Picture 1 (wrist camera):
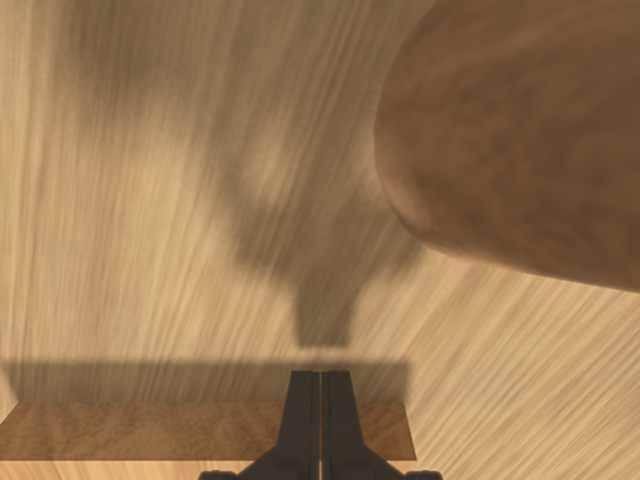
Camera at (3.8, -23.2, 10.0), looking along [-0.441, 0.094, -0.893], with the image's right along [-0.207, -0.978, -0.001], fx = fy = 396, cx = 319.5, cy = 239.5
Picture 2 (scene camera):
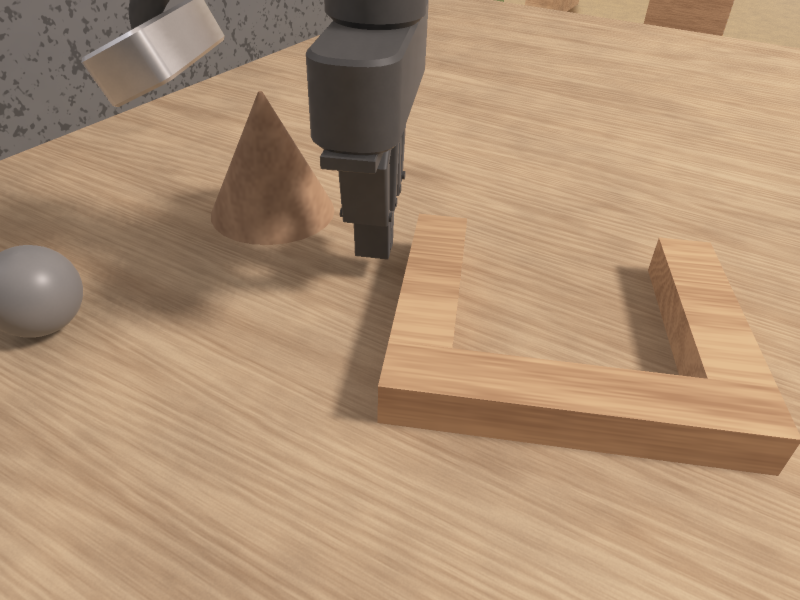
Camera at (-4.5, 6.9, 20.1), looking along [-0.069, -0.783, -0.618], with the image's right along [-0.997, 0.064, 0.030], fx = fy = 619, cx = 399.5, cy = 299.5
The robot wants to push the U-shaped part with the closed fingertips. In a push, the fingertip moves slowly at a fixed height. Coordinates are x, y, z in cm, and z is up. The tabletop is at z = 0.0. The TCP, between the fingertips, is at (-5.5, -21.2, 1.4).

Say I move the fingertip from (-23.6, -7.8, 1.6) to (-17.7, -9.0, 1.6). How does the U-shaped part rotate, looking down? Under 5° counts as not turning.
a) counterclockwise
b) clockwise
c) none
b

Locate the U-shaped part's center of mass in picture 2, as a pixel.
(568, 341)
